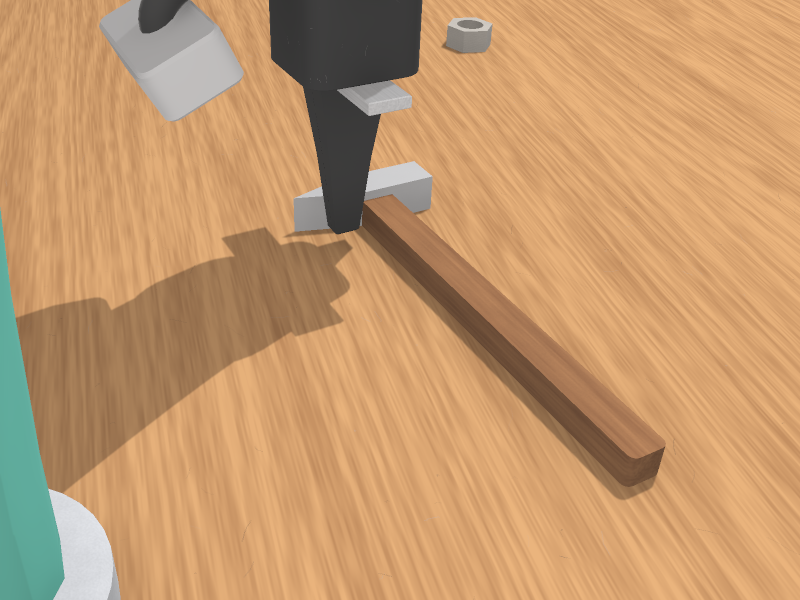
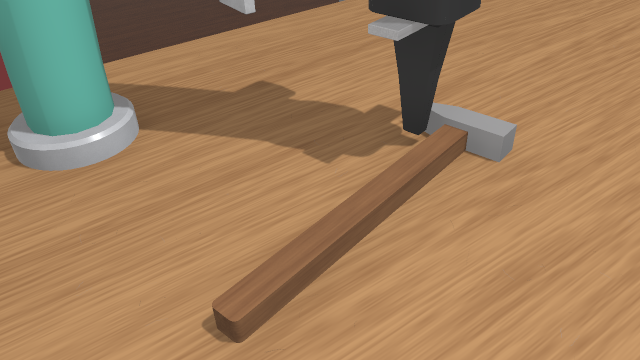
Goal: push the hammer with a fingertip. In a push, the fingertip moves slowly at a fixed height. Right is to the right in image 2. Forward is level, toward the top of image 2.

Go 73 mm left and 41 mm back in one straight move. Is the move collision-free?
Yes
